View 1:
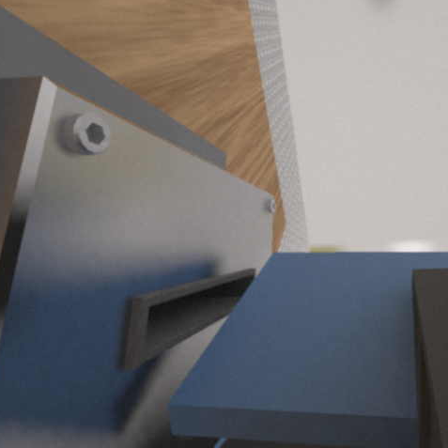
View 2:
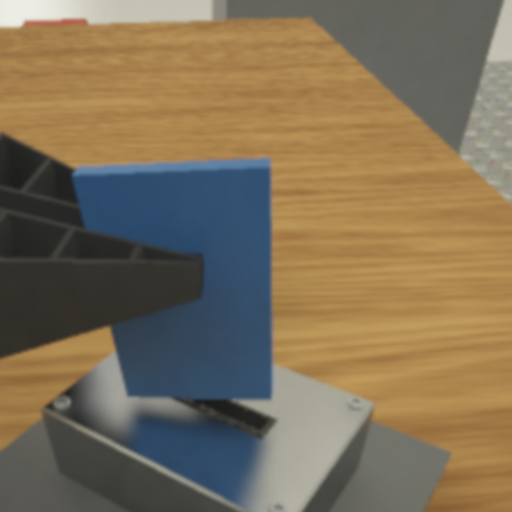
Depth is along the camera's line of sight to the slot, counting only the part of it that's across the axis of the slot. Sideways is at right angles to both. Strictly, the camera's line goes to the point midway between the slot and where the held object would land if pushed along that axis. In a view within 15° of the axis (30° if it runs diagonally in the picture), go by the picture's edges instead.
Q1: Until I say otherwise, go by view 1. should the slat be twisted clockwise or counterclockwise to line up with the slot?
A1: clockwise
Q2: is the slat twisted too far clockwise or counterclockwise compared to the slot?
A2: counterclockwise
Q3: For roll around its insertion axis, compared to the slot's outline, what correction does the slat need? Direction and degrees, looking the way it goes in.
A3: Clockwise 26°
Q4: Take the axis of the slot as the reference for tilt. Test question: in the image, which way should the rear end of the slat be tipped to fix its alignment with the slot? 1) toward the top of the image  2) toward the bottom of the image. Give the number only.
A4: 1
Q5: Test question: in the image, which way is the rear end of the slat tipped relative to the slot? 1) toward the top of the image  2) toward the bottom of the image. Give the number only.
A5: 2
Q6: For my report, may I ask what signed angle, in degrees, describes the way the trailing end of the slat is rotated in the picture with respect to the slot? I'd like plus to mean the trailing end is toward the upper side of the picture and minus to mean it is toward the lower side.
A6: -3°
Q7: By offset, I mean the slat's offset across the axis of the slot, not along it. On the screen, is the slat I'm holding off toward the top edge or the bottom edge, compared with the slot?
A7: bottom
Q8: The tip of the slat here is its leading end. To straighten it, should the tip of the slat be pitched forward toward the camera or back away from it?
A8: The tip should be pitched forward toward the camera.
